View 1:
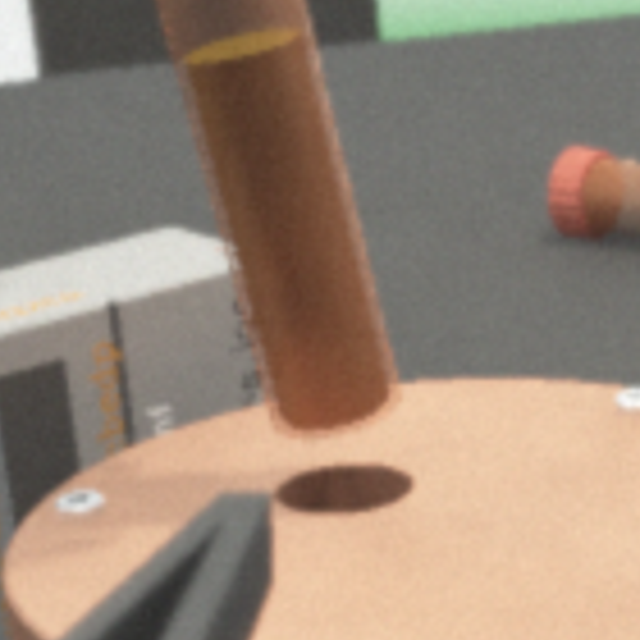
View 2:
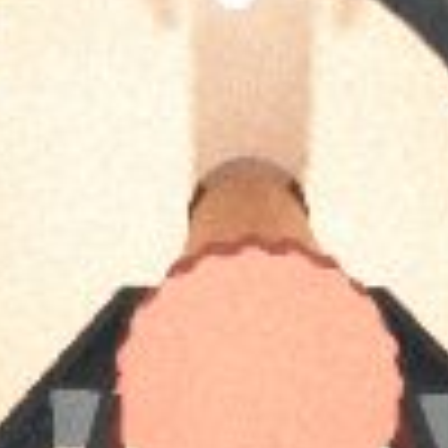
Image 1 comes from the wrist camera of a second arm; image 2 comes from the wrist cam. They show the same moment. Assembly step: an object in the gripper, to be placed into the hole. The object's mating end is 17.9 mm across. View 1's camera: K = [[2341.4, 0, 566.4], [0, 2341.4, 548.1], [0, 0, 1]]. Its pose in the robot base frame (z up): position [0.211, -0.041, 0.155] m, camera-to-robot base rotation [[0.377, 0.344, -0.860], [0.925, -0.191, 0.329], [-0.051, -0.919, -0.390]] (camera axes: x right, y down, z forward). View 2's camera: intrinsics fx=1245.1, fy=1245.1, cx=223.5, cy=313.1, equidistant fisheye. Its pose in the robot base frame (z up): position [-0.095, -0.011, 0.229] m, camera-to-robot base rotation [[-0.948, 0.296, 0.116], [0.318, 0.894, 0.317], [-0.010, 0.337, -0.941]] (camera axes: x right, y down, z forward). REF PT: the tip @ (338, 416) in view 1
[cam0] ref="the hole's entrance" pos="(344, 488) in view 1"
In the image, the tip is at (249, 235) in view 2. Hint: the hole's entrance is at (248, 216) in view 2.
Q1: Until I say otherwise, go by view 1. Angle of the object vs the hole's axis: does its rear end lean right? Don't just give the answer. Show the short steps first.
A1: Tip at (338, 416)
50 mm back along its center line: (244, 55)
If it were straight, that would be at (303, 46)
The difference has a component of 59.2 px left
At about 7.9 px/mm, that's 59.2 / 7.9 = 7.5 mm
Its rear end leans asin(7.5 / 50) = 9° that way, so its tip points right
So: No
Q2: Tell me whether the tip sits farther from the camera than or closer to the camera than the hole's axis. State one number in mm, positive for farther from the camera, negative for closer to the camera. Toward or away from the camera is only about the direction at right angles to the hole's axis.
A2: 0.0
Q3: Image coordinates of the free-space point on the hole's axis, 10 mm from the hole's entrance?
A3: (338, 420)
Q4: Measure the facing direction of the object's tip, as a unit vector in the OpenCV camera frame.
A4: [0.20, 0.90, 0.39]
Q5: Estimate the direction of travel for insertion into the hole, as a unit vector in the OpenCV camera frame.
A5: [0.05, 0.92, 0.39]
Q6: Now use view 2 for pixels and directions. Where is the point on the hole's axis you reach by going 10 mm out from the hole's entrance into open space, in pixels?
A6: (248, 233)
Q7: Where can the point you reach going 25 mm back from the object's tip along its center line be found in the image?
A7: (250, 260)
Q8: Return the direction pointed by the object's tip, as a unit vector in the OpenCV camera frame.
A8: [0.01, -0.19, 0.98]
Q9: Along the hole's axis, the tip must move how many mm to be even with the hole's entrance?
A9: 10.5 mm
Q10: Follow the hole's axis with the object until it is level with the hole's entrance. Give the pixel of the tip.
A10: (248, 216)
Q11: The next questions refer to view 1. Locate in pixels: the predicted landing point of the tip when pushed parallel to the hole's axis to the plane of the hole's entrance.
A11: (345, 488)
